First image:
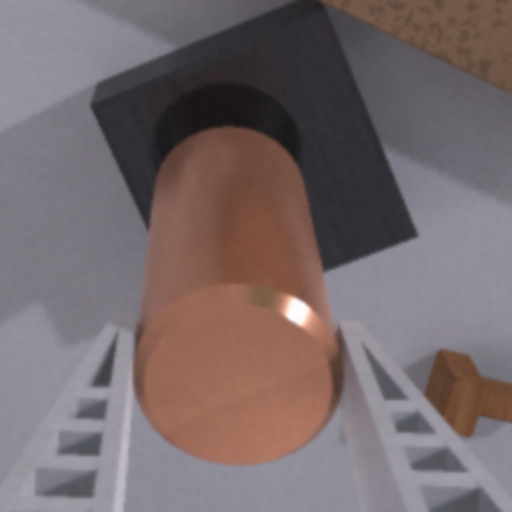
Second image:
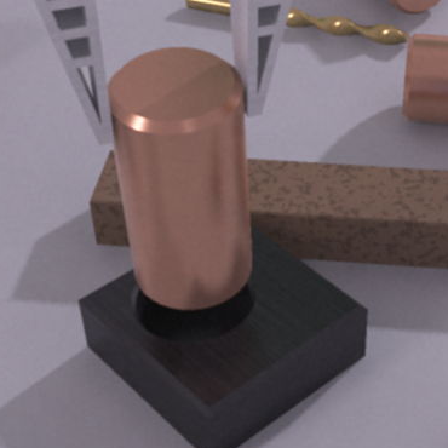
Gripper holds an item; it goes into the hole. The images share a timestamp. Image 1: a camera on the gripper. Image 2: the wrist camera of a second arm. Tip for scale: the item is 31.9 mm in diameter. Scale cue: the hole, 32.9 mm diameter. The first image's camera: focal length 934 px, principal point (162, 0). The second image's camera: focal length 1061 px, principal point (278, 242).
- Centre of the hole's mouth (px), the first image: (225, 157)
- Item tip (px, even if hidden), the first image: (228, 192)
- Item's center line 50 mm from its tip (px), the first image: (235, 332)
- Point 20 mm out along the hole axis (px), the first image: (228, 191)
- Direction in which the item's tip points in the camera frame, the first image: [0.05, -0.26, 0.97]
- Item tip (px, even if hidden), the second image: (193, 269)
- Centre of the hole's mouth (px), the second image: (193, 296)
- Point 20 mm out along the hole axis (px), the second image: (187, 244)
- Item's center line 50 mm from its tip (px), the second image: (178, 127)
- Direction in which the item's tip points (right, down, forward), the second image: [0.02, 0.70, 0.72]
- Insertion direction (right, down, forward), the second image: [0.02, 0.75, 0.66]
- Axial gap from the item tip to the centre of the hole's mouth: 13.2 mm
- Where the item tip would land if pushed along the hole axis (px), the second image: (197, 304)
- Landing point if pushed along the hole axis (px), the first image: (226, 170)
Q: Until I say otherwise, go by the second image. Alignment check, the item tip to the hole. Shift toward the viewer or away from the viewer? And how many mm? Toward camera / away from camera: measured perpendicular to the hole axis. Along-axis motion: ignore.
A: Away, 3.0 mm
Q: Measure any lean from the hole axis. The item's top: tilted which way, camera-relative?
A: Toward the camera.
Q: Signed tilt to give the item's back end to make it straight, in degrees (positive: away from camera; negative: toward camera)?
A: +4°
